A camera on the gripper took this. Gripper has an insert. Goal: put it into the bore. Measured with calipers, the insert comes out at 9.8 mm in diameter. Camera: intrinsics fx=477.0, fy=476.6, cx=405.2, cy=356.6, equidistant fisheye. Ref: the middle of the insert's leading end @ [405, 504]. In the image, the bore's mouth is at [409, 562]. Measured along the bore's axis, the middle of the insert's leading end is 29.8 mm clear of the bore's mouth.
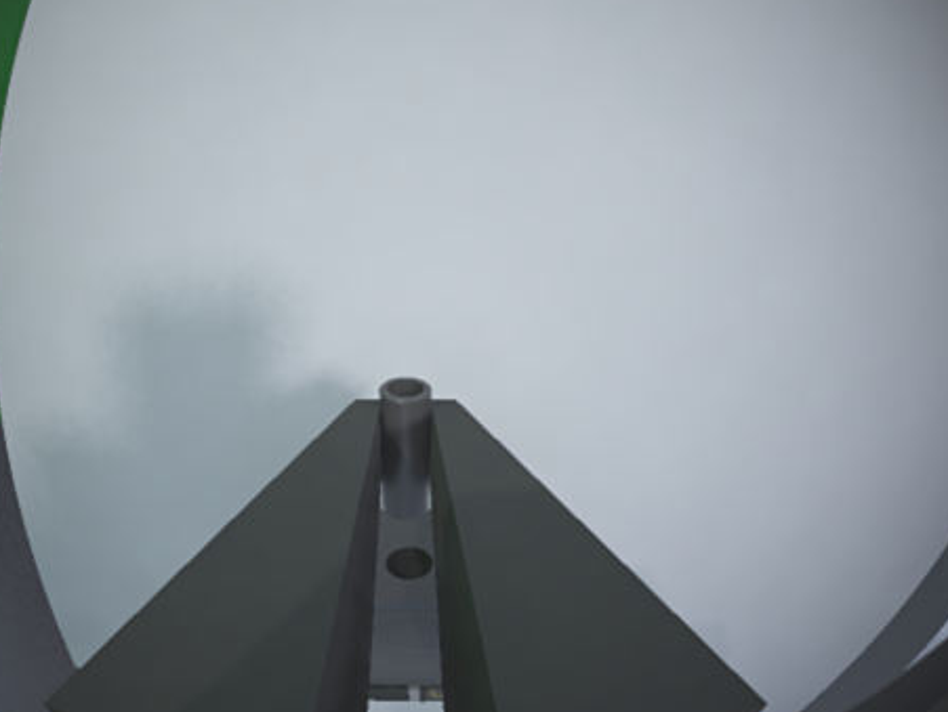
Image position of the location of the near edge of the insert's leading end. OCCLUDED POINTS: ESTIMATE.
[406, 520]
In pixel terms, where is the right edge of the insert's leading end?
[428, 504]
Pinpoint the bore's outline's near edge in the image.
[410, 579]
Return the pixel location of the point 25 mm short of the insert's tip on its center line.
[405, 403]
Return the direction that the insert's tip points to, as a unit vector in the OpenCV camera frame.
[0.00, 0.91, 0.41]
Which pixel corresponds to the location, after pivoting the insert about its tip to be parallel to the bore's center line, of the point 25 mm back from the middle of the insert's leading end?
[402, 399]
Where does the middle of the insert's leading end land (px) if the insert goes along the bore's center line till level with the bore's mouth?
[409, 595]
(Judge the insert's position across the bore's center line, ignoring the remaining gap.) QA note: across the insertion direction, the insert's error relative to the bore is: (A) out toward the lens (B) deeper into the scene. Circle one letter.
A
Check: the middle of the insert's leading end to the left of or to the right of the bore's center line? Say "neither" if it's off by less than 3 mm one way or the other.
neither
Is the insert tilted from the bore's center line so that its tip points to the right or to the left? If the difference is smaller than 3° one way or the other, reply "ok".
ok
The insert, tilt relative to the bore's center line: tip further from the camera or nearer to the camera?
Further
